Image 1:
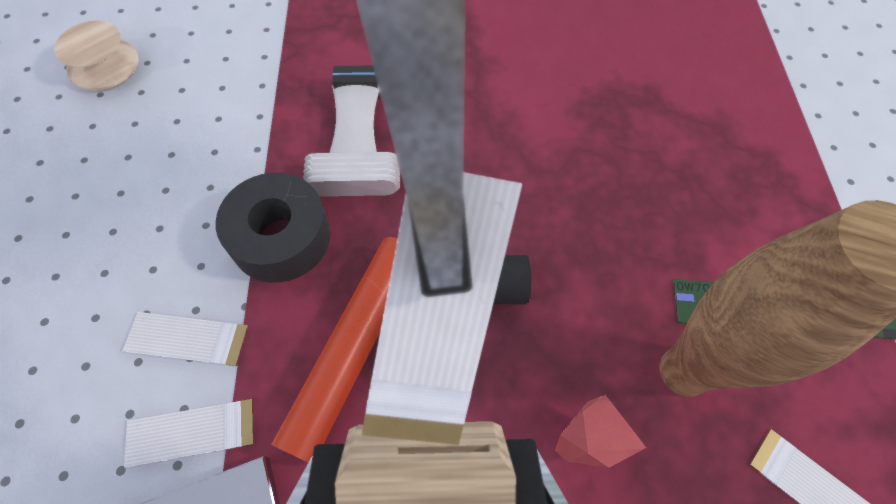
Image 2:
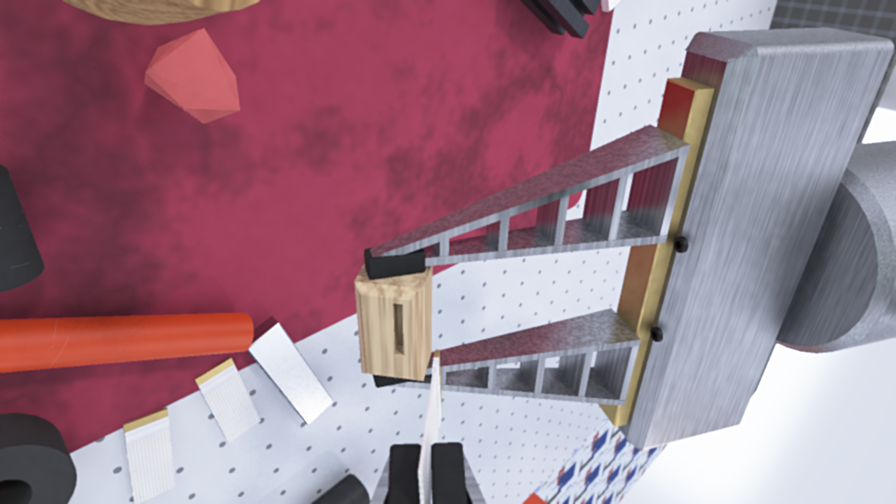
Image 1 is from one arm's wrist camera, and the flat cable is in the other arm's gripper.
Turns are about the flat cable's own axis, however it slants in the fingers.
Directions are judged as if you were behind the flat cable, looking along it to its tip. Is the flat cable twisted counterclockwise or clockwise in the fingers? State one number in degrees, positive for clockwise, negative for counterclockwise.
-2.2
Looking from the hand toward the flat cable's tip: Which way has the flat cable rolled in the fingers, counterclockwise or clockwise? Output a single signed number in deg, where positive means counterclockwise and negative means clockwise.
2.2
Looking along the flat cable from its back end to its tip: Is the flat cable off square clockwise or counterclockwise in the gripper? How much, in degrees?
Counterclockwise, 2.2°
